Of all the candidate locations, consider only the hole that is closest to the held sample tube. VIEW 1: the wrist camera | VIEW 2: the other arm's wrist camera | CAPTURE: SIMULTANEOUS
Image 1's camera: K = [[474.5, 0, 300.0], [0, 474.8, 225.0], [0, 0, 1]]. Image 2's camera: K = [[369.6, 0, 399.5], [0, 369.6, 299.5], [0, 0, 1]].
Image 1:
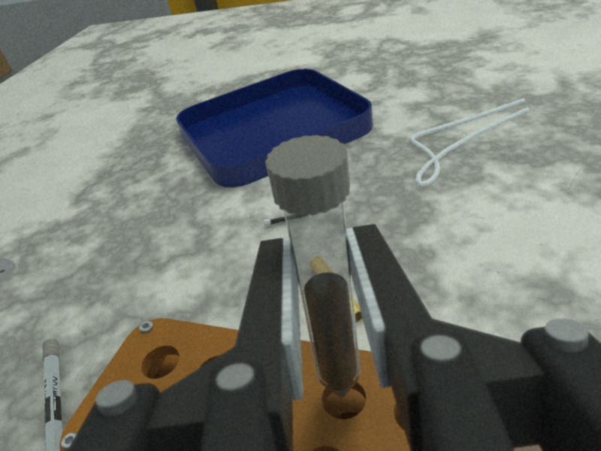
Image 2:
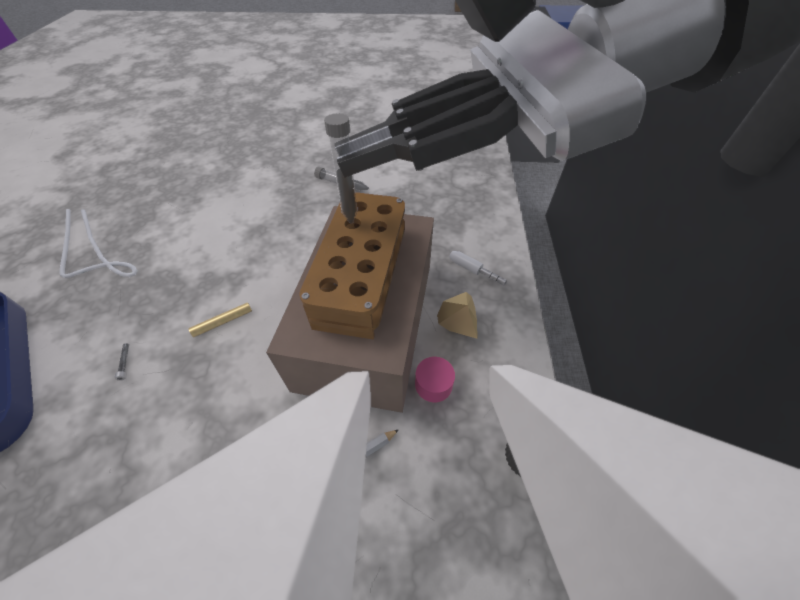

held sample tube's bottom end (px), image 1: (341, 392)
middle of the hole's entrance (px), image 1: (343, 398)
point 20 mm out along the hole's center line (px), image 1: (335, 356)
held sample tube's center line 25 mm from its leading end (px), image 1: (333, 338)
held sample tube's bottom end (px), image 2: (351, 222)
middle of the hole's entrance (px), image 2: (352, 223)
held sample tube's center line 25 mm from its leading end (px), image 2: (347, 194)
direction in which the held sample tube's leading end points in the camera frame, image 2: [0.01, 0.63, 0.78]
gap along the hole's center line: 1 mm
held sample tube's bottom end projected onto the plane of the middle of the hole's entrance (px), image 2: (351, 223)
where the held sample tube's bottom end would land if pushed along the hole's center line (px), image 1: (342, 395)
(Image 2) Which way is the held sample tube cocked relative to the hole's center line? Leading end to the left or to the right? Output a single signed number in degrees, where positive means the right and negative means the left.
0
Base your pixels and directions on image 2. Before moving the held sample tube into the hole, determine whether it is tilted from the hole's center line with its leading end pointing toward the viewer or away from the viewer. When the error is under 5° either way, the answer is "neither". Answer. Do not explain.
neither
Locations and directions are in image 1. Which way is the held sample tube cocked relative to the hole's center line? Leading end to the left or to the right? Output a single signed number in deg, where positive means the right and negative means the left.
-1
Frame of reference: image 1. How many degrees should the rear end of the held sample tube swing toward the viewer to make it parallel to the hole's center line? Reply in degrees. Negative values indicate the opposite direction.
0
